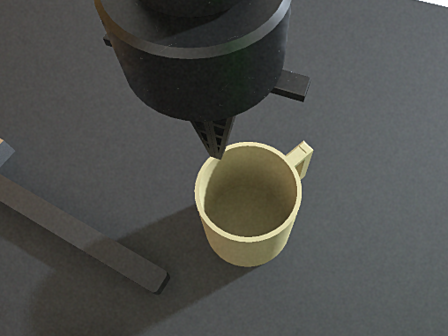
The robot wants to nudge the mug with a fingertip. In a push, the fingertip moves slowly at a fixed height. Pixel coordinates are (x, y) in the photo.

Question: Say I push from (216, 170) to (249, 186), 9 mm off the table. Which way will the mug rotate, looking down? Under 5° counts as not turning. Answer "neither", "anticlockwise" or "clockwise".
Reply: clockwise
